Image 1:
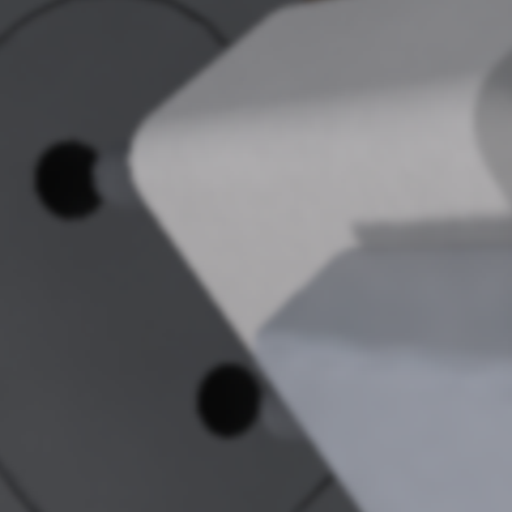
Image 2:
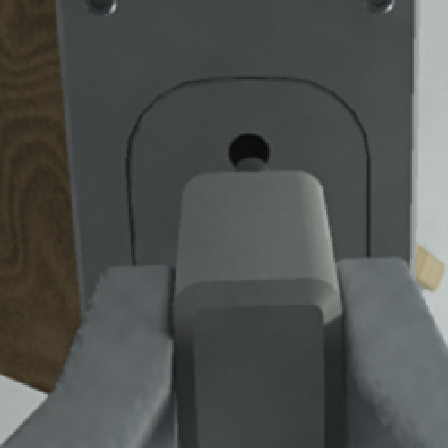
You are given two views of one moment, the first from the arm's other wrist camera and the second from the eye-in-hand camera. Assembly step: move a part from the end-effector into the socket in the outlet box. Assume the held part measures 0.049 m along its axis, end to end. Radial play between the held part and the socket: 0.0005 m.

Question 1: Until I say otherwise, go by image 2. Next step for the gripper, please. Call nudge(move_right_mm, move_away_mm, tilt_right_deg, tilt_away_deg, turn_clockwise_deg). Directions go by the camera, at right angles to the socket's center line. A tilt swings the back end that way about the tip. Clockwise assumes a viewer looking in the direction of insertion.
nudge(-0.2, -0.1, 0, 0, 0)
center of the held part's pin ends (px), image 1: (206, 294)
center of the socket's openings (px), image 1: (152, 293)
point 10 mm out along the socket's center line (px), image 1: (229, 293)
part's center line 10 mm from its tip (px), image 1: (290, 294)
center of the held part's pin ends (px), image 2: (253, 242)
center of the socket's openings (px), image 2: (251, 221)
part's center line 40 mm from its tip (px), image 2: (260, 393)
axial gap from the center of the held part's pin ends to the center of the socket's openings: 0.0075 m
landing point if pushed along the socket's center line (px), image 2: (252, 221)
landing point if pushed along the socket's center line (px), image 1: (149, 294)
